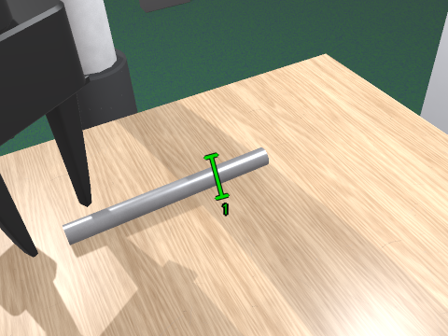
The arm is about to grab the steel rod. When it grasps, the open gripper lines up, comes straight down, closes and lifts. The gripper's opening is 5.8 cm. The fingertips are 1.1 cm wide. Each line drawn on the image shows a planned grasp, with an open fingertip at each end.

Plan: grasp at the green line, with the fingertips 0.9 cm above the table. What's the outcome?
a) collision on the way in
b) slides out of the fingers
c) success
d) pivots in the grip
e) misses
d
